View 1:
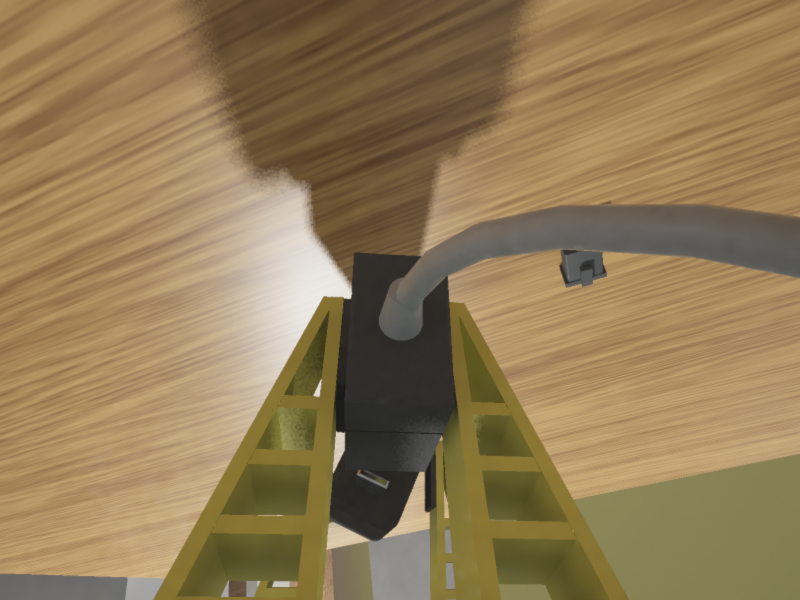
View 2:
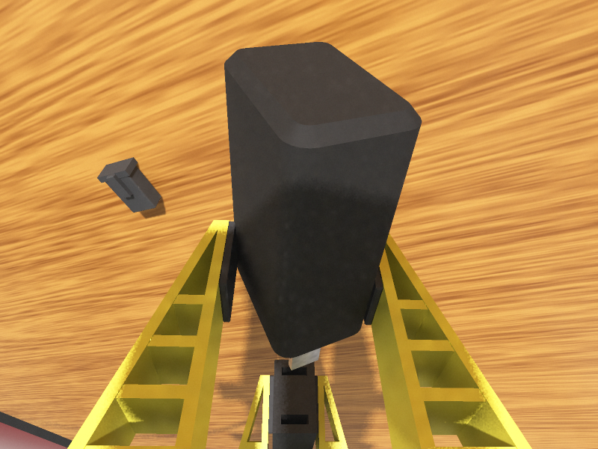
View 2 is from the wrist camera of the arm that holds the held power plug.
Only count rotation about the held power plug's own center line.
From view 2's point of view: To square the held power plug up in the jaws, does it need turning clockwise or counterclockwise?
clockwise
